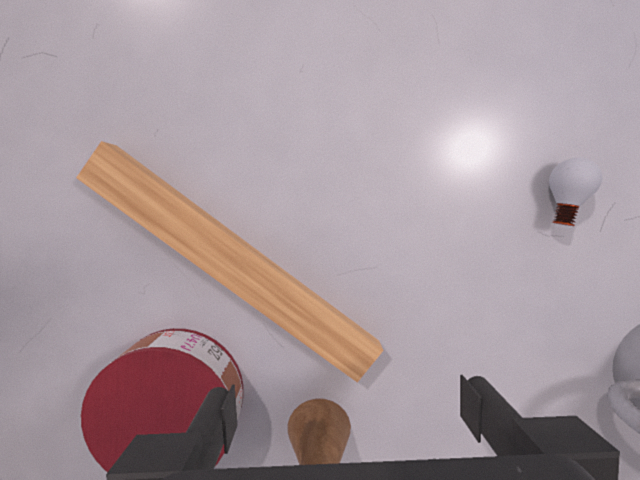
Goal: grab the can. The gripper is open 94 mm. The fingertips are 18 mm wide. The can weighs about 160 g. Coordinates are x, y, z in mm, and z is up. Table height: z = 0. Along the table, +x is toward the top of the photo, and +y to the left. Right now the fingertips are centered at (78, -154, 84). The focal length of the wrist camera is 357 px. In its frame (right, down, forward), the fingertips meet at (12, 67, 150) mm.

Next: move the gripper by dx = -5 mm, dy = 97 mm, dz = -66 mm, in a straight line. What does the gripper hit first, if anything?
The can

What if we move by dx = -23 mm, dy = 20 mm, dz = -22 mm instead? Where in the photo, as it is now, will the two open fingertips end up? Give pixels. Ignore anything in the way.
(207, 424) and (400, 415)
